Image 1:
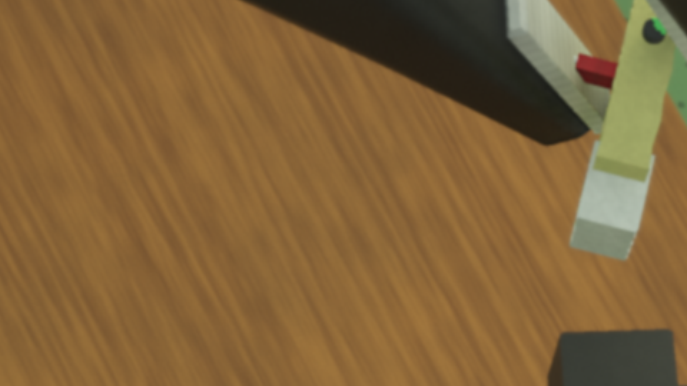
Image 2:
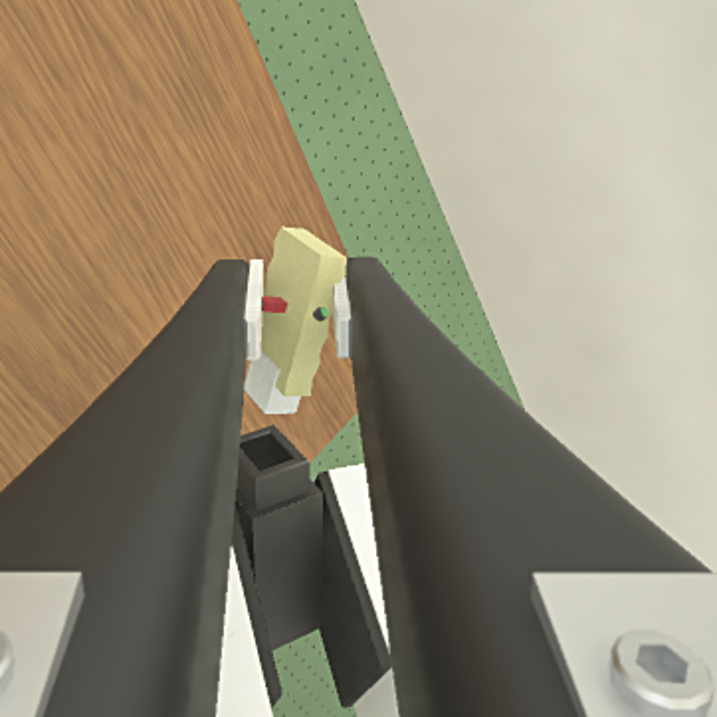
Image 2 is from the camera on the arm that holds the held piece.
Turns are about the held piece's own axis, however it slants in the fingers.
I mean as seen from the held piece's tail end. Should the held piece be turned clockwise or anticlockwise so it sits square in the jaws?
Clockwise
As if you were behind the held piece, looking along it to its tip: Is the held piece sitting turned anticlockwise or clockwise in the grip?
Anticlockwise
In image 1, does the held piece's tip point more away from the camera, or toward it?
Toward
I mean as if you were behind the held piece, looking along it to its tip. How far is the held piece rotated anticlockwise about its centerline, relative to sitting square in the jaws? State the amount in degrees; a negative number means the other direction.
30
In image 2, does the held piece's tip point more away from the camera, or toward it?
Away
